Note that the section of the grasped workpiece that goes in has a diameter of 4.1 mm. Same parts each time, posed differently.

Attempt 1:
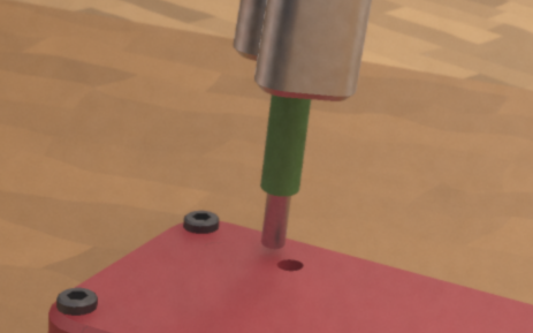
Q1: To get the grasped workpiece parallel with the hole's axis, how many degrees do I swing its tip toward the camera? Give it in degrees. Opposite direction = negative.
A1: 5
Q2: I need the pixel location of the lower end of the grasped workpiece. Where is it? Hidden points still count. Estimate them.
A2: (273, 243)
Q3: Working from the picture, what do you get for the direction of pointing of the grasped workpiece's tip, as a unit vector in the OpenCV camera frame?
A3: [-0.15, 0.93, 0.34]

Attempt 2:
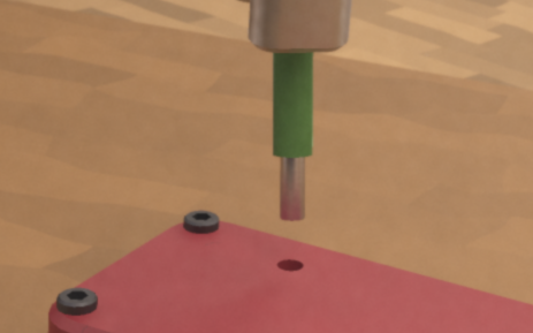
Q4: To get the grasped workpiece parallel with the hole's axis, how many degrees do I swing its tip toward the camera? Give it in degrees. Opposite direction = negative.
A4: -12
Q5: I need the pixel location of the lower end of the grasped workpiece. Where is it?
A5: (292, 218)
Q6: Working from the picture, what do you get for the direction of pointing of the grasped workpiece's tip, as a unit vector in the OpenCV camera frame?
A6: [-0.01, 1.00, 0.07]

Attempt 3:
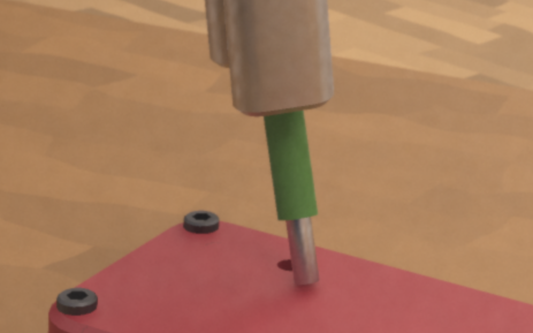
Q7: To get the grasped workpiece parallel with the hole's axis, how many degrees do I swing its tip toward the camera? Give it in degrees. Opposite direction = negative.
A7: -18
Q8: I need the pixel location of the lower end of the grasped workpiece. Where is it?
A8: (307, 282)
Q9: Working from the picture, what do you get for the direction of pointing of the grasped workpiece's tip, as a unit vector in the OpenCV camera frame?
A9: [0.14, 0.99, -0.03]

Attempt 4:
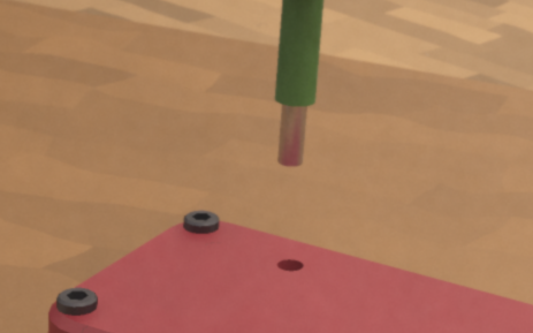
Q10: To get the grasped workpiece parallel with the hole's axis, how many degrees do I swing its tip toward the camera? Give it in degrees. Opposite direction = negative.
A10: -2
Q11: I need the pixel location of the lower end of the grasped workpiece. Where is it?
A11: (290, 162)
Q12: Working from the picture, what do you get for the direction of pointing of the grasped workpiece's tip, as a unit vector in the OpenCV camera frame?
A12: [-0.10, 0.96, 0.24]

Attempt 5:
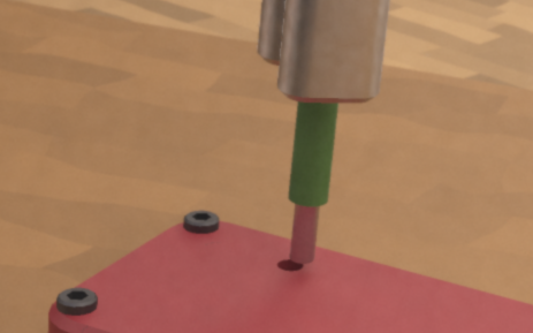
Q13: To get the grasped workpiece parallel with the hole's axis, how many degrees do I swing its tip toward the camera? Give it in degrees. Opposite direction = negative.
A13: -1
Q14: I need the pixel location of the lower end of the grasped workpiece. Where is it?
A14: (301, 258)
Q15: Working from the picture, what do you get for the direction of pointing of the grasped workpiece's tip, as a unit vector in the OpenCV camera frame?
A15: [-0.12, 0.96, 0.26]

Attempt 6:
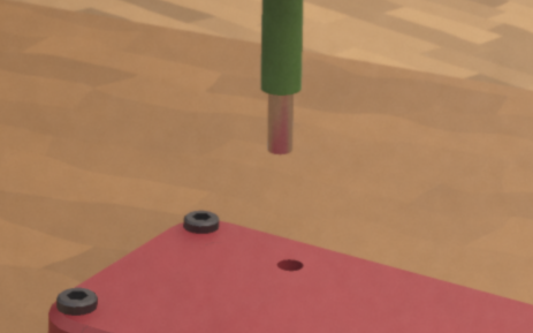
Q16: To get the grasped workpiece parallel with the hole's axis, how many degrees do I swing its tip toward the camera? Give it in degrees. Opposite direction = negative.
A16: 0
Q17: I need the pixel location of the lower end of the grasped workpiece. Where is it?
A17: (279, 150)
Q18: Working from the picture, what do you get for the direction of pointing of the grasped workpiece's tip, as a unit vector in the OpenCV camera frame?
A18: [-0.05, 0.96, 0.28]

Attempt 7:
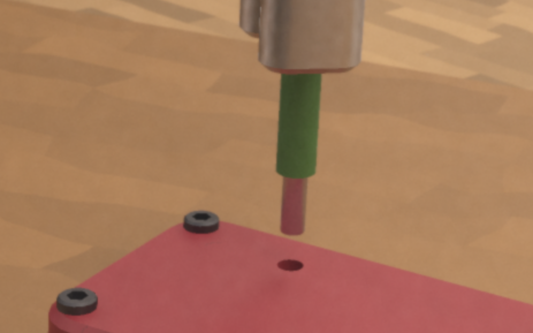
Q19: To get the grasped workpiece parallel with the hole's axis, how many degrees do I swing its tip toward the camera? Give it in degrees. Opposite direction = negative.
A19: 0
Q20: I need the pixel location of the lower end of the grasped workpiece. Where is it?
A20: (292, 230)
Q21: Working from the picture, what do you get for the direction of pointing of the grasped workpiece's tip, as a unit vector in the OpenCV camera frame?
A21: [-0.08, 0.96, 0.27]

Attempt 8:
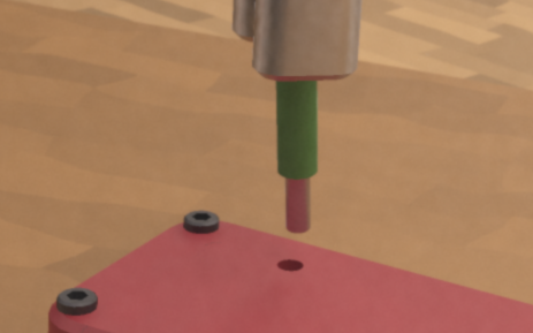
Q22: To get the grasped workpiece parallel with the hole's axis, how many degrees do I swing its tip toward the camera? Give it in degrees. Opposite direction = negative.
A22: 6
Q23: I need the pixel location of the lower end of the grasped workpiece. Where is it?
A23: (298, 227)
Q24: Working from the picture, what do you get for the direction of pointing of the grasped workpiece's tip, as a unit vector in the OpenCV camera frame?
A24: [-0.02, 0.93, 0.37]
